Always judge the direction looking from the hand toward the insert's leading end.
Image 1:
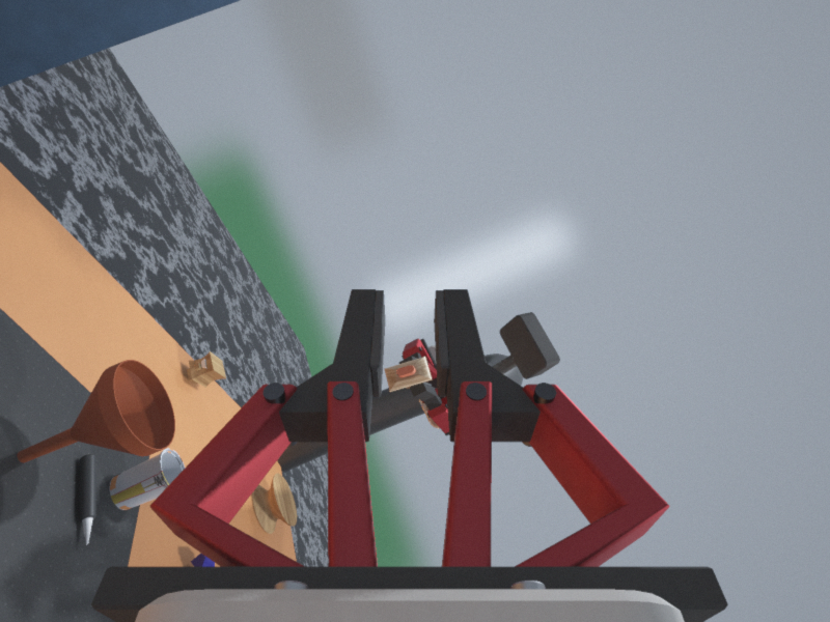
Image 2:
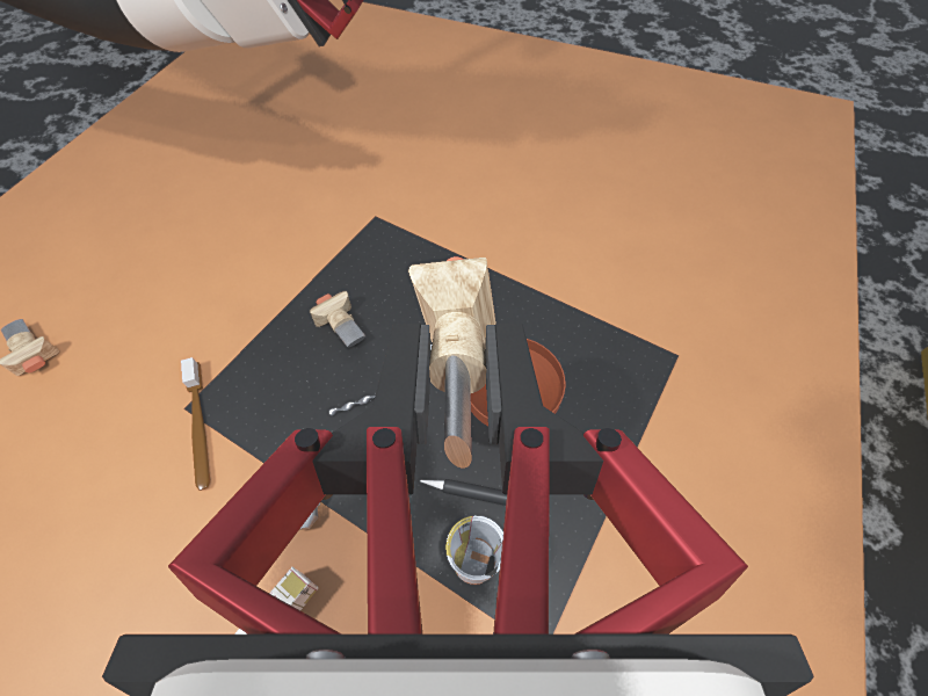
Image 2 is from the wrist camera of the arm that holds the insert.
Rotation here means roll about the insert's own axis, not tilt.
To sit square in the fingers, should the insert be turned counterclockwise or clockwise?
clockwise
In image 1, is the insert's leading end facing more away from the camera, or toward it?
toward
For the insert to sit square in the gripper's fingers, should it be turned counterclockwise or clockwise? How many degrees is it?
clockwise, 9°
